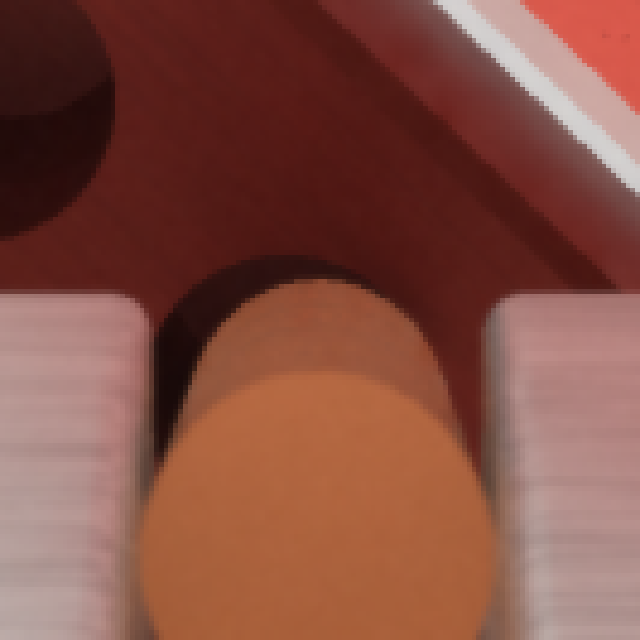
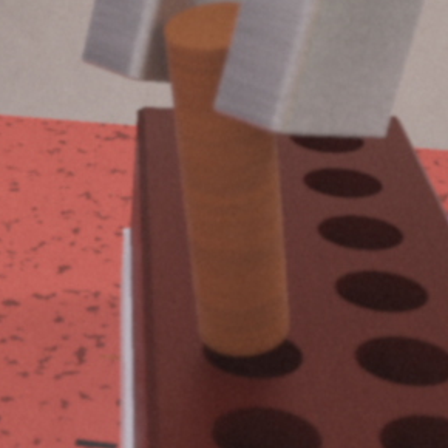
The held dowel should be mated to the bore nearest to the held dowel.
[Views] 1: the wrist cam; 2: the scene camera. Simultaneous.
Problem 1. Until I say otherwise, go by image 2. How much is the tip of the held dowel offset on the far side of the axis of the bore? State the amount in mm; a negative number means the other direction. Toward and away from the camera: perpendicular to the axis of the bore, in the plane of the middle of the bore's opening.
0.7
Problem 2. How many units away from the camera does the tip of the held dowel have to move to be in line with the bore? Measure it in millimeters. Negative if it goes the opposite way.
-0.7
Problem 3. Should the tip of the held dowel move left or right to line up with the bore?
Right
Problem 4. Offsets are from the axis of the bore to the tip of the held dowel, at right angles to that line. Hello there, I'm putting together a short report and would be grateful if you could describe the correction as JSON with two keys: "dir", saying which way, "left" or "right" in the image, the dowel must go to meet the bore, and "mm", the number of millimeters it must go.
{"dir": "right", "mm": 1.5}
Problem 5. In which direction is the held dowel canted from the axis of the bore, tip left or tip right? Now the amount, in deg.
Right, 9°
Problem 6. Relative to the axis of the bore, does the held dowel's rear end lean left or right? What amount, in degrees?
Left, 9°
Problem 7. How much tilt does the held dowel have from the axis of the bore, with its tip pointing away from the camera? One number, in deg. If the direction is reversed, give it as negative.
11
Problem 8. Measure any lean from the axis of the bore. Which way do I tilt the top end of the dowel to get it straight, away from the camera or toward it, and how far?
Away from the camera, 11 degrees
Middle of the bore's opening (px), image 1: [285, 395]
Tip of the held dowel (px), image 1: [318, 413]
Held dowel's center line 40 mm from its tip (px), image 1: [317, 528]
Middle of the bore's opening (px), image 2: [252, 353]
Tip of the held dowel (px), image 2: [243, 326]
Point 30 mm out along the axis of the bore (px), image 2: [273, 153]
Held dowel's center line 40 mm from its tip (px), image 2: [220, 73]
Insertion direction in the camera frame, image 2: [-0.01, 0.89, 0.45]
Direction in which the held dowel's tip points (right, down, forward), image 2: [0.17, 0.80, 0.57]
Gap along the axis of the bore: 3.6 mm
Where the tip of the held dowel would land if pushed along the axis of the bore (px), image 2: [241, 349]
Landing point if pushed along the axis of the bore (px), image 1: [318, 387]
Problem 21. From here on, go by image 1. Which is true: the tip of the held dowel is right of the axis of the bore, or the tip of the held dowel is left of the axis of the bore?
Right
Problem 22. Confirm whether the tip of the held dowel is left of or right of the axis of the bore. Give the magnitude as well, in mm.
Right, 1.6 mm
